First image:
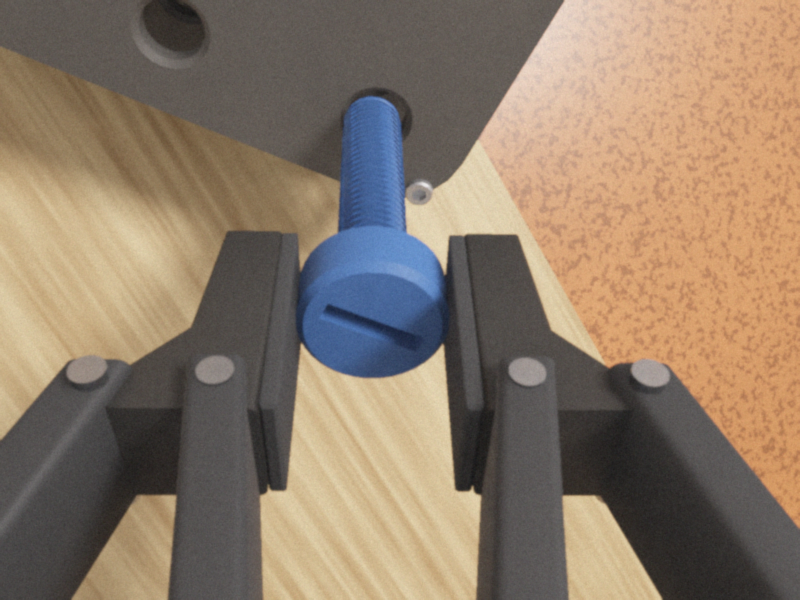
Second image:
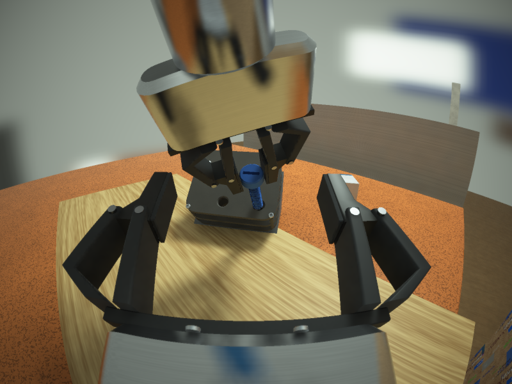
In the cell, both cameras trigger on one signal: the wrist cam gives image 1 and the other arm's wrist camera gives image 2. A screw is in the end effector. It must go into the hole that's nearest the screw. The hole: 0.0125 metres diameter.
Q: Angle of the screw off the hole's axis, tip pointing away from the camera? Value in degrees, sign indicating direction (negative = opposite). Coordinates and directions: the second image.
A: -2

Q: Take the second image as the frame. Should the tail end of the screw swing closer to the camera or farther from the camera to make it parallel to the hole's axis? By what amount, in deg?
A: Closer, 2 degrees

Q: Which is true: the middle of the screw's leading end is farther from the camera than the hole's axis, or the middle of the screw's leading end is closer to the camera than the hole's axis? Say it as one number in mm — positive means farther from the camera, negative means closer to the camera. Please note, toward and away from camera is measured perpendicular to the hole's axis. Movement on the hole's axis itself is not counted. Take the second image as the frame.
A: -0.2
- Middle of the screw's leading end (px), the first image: (372, 121)
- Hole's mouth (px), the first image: (376, 120)
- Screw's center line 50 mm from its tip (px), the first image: (372, 263)
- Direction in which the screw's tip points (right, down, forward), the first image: [-0.03, -0.63, 0.78]
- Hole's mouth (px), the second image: (258, 205)
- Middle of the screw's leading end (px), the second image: (257, 205)
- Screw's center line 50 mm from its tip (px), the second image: (253, 182)
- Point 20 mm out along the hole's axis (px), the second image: (257, 197)
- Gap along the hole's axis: 0.4 mm
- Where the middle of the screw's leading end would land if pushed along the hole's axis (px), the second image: (258, 205)
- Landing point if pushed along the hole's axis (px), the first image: (372, 120)
